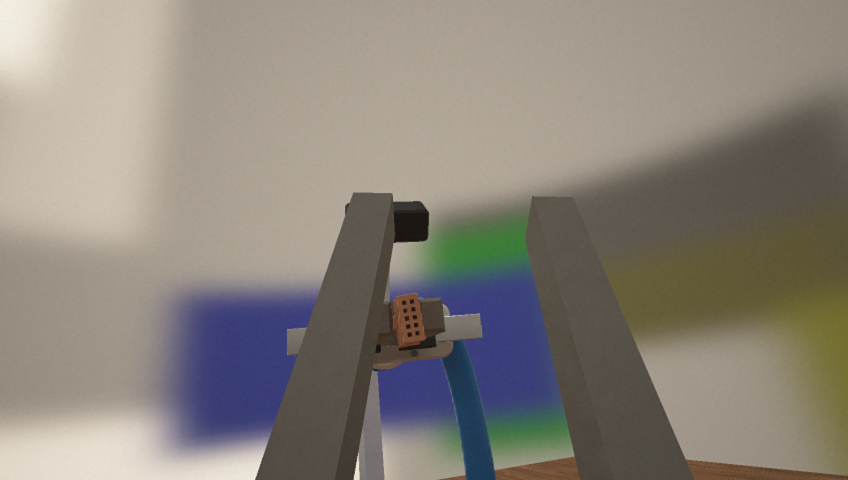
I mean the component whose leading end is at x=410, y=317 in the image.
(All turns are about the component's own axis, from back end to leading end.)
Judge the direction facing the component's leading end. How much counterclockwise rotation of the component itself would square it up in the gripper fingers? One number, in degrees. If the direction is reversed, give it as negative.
-5
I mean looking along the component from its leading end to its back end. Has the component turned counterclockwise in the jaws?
yes
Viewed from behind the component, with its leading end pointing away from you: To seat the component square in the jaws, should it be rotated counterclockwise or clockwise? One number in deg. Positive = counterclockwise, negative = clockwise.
5
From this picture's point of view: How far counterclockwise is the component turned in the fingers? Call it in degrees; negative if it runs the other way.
5
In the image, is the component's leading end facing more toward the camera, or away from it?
toward
